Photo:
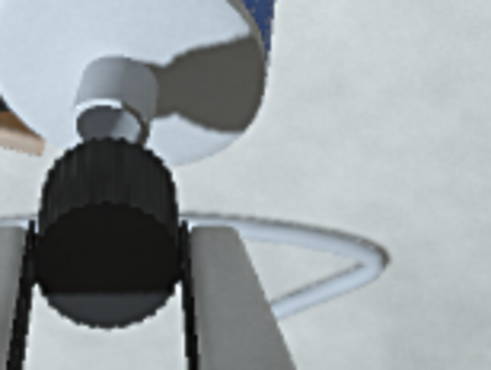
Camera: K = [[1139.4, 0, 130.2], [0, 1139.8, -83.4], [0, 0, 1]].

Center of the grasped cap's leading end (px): (109,196)
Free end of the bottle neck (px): (108,129)
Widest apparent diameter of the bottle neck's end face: 82 px
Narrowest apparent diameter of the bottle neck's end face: 57 px
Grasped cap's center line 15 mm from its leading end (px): (107,265)
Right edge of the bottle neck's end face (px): (148,139)
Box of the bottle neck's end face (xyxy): [68, 99, 148, 158]
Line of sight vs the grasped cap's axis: 31.8 degrees
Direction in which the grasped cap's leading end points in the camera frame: [0.00, -0.31, 0.95]
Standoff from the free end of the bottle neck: 14.1 mm
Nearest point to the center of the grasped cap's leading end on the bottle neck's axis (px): (89,206)
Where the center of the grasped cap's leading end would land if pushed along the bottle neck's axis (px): (127,120)
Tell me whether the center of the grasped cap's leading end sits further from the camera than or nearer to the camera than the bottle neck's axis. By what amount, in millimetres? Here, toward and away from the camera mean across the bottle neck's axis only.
Nearer, 2.8 mm
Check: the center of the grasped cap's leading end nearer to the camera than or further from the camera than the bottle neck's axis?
Nearer
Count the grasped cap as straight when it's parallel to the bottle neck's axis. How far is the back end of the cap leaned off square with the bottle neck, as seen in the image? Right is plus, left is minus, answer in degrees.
6.0°
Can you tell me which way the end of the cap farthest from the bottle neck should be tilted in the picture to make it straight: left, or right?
Left
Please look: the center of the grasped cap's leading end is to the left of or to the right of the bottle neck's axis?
Right
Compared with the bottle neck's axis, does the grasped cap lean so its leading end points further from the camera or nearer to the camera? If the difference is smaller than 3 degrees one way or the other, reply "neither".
Further
